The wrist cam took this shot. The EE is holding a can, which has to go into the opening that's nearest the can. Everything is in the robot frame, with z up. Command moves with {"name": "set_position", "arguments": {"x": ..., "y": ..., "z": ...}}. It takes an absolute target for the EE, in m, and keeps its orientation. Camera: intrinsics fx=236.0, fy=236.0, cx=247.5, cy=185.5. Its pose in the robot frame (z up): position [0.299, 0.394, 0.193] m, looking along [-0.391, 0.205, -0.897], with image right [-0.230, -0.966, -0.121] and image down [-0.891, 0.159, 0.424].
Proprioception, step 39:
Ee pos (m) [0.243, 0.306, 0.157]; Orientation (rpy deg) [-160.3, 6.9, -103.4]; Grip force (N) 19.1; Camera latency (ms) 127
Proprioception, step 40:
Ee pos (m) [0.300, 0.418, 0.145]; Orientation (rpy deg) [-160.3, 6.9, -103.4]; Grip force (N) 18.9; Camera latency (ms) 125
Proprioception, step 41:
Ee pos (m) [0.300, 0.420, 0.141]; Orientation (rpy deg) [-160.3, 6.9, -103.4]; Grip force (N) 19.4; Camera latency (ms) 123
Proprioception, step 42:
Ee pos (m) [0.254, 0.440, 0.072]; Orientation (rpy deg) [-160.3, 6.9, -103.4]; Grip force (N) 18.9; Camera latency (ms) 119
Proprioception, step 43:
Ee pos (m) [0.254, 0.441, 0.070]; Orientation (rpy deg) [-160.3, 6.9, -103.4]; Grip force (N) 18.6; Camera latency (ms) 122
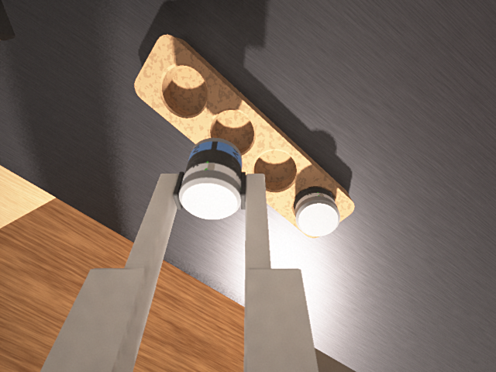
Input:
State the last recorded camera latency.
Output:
122 ms

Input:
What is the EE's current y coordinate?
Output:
0.441

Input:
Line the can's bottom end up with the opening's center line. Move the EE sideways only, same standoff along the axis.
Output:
{"name": "set_position", "arguments": {"x": 0.261, "y": 0.436, "z": 0.070}}
